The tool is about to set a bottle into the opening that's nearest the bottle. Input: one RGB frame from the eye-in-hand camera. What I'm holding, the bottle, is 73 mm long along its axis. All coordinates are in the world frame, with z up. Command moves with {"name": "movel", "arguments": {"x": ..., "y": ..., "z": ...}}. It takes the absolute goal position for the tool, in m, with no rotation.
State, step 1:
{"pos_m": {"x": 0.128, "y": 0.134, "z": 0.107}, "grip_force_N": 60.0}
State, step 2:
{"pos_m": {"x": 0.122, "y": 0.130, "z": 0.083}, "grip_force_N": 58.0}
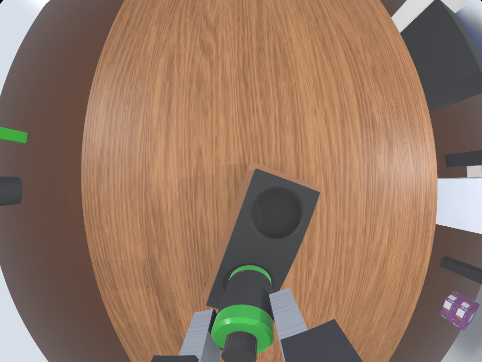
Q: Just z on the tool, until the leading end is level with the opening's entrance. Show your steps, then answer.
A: Now at {"x": 0.122, "y": 0.130, "z": 0.083}
Move by {"x": 0.000, "y": 0.000, "z": -0.011}
x: 0.122 + 0.000 = 0.122
y: 0.130 + 0.000 = 0.130
z: 0.083 - 0.011 = 0.072
Answer: {"name": "movel", "arguments": {"x": 0.122, "y": 0.130, "z": 0.072}}
